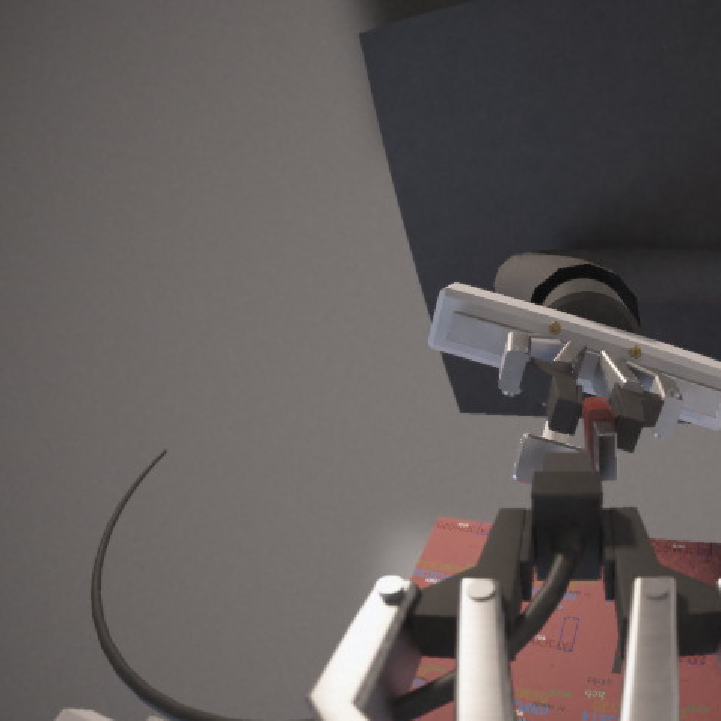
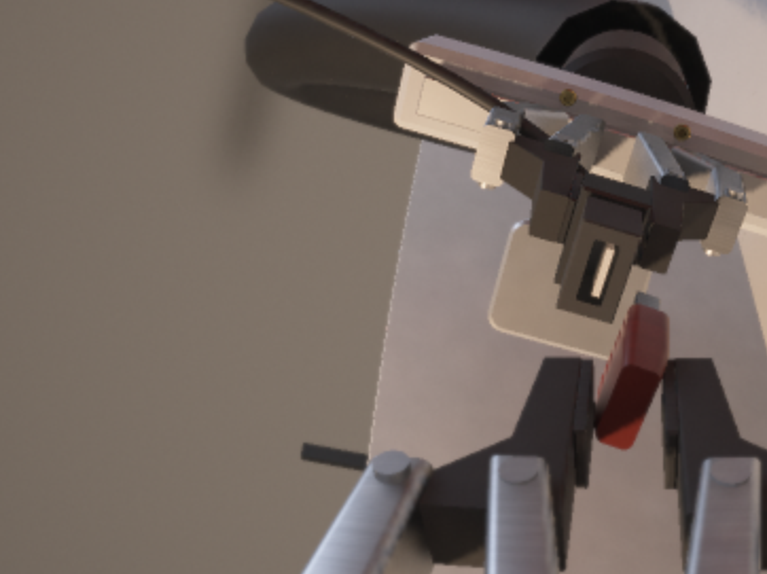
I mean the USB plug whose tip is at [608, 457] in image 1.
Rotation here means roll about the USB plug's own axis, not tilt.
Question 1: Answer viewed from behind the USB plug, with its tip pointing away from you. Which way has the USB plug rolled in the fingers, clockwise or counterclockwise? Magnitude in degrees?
20° clockwise
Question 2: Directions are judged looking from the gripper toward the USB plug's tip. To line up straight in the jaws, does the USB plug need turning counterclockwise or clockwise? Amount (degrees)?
20° counterclockwise
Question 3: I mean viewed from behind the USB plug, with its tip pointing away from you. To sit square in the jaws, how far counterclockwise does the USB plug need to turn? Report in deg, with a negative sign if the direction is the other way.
20
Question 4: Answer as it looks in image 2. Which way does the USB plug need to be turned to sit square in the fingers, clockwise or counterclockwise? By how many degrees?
20° counterclockwise
